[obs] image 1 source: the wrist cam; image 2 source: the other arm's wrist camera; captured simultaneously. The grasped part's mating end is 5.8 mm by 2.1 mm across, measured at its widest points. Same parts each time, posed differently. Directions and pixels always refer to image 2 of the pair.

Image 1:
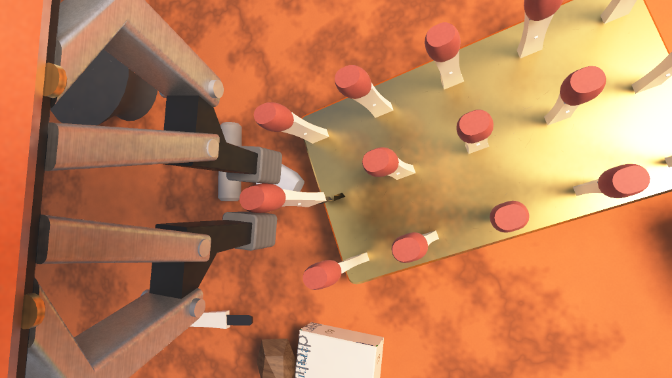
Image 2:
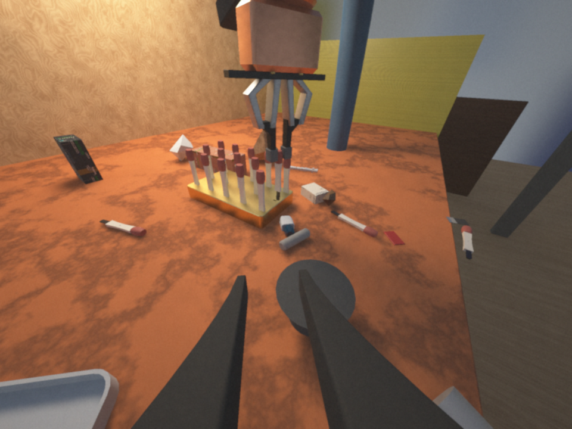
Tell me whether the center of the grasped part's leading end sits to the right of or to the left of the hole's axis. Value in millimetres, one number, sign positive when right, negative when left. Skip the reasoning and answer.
4.4

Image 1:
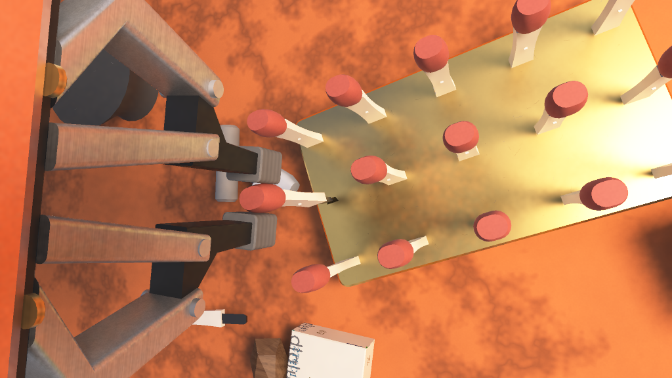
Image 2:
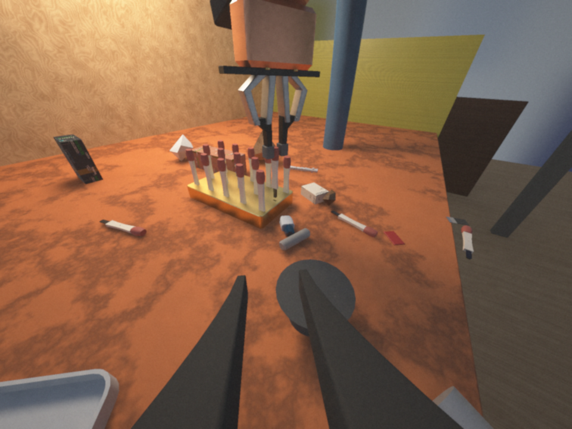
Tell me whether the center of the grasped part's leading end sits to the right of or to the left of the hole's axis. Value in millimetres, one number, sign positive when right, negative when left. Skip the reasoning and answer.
0.1

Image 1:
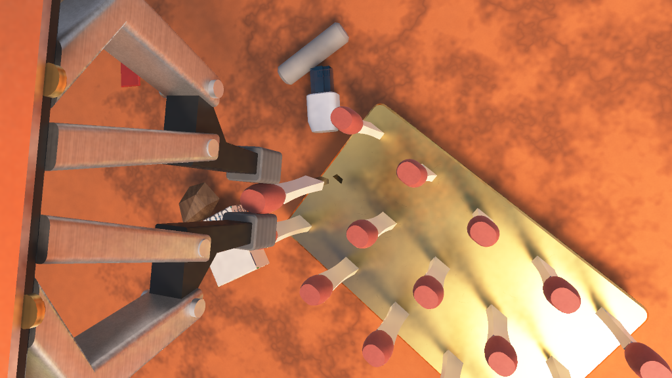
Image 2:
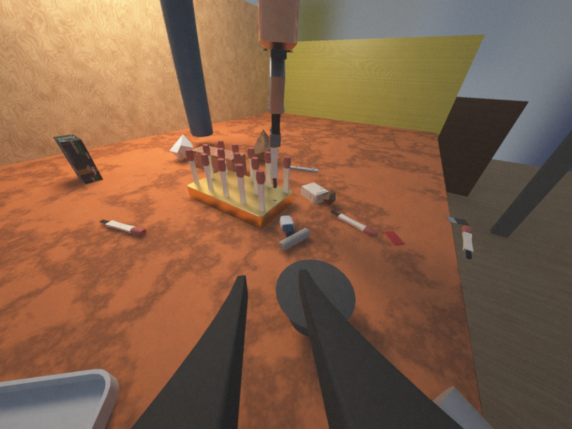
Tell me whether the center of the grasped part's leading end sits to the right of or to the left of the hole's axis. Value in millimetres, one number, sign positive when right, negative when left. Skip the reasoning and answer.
0.1

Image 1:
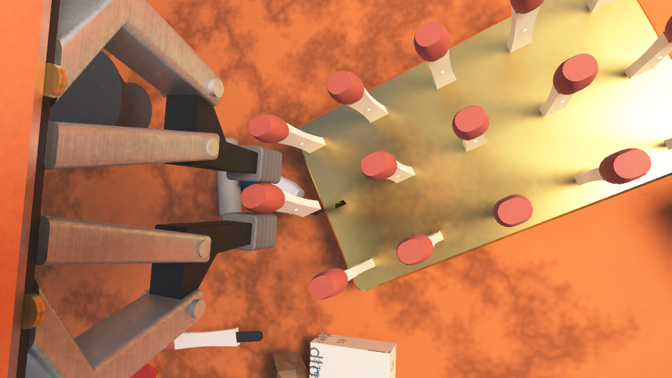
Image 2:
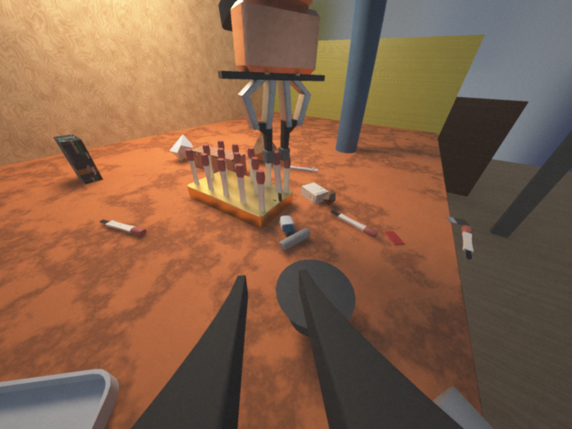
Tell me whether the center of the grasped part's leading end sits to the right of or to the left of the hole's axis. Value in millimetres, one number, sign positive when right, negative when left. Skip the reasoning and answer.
8.0

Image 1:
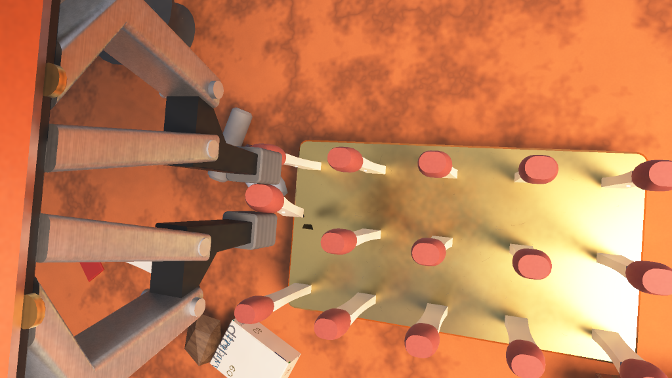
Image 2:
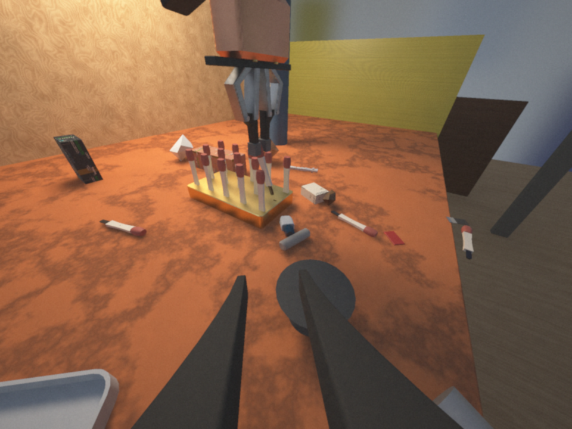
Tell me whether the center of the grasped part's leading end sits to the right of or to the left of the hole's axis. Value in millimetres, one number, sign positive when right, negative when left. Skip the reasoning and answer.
-3.8

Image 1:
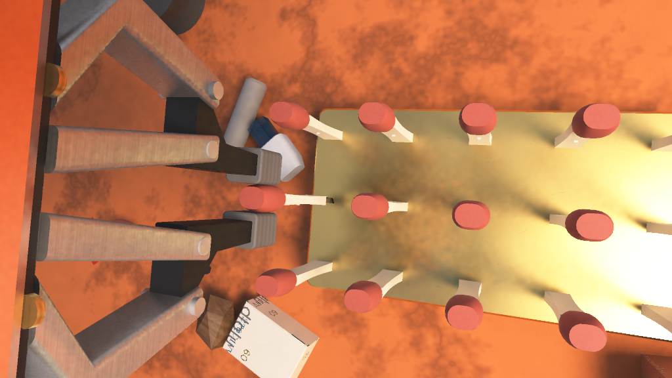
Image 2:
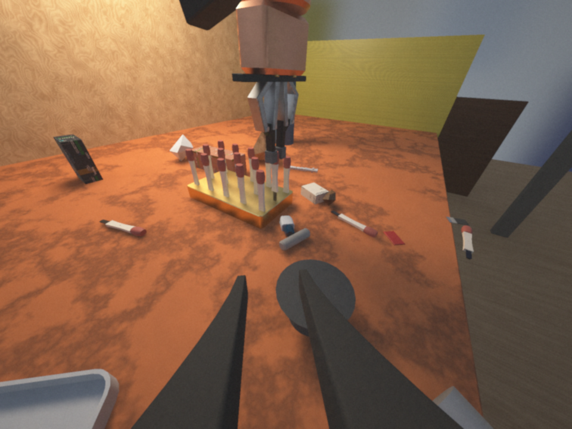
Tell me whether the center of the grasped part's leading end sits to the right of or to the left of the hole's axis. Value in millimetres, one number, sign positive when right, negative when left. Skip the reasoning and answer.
0.0
